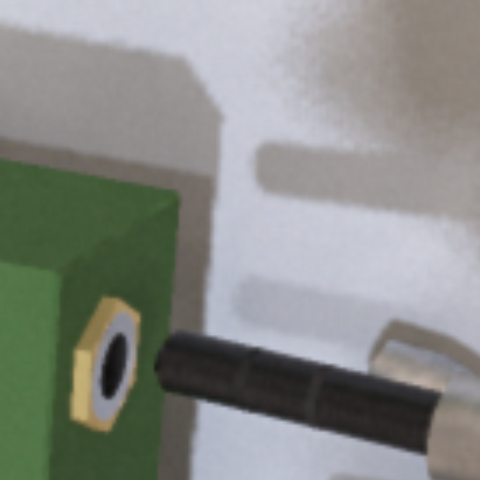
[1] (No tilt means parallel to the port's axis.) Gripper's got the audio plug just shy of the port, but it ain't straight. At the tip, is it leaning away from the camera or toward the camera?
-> Away

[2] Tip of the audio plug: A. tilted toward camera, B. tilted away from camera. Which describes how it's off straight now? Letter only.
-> B

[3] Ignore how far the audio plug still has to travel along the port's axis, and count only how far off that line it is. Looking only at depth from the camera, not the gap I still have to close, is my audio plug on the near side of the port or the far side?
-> It's on the near side.

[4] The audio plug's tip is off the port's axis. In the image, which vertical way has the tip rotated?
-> Up

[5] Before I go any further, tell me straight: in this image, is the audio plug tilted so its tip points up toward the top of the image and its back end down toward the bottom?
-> Yes

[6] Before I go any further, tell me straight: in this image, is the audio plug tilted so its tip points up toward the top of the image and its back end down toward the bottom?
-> Yes

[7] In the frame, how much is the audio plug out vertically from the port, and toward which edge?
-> 2 mm, toward the top edge

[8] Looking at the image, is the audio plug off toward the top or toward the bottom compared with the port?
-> It's off toward the top of the image.

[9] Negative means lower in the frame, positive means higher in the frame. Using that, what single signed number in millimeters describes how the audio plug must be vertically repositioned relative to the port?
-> -2 mm
